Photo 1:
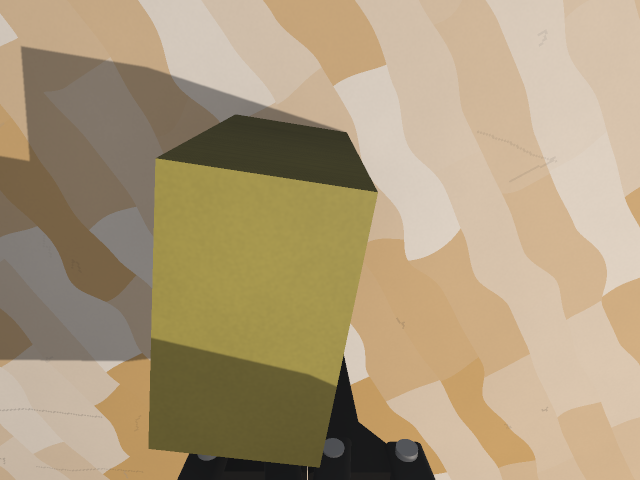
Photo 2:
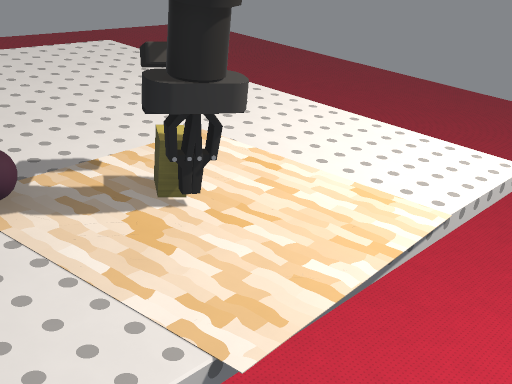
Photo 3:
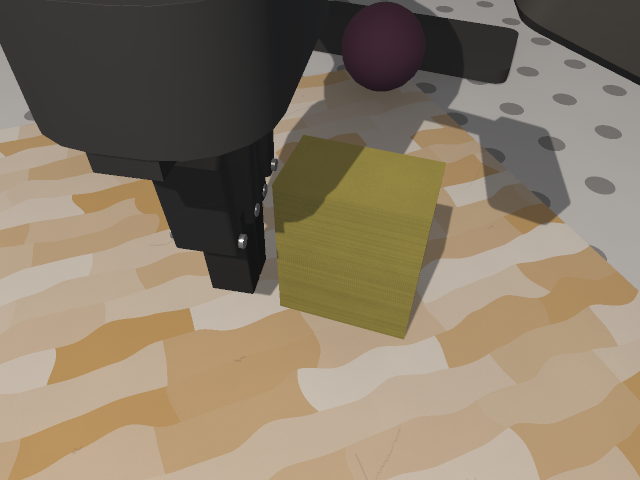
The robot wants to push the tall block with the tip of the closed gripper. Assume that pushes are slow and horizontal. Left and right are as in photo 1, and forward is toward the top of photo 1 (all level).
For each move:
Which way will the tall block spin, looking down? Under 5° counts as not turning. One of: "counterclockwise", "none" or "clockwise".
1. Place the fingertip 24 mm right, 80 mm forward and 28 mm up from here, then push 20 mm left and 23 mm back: none
